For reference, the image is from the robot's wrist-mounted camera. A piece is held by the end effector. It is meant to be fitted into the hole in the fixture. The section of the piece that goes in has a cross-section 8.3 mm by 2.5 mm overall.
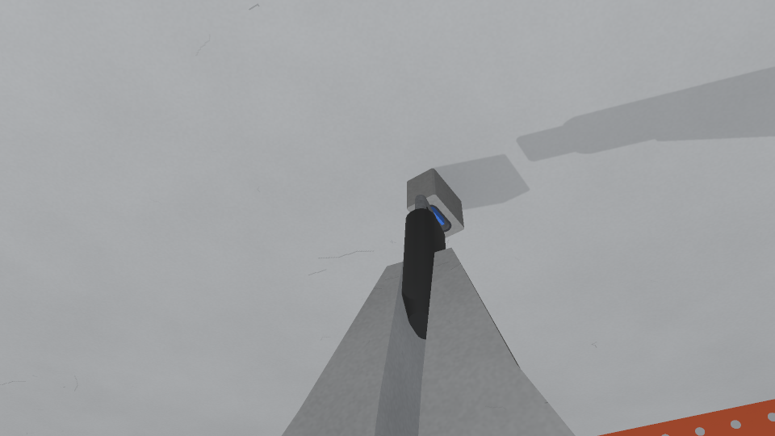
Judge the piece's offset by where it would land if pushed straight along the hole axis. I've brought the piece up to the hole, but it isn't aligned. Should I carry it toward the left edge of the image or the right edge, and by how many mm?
The right edge, 2.3 mm
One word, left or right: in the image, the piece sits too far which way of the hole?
left
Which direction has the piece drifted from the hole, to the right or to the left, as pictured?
It has drifted to the left.
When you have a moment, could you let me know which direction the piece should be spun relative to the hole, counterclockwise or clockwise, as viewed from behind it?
Counterclockwise
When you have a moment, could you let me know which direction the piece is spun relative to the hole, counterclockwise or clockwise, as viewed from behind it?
Clockwise
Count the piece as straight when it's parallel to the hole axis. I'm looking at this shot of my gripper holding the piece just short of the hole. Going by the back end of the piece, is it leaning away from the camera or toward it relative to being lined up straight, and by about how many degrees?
Toward the camera, 5°
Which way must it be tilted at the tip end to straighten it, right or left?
left
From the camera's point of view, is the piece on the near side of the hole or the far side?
The near side.
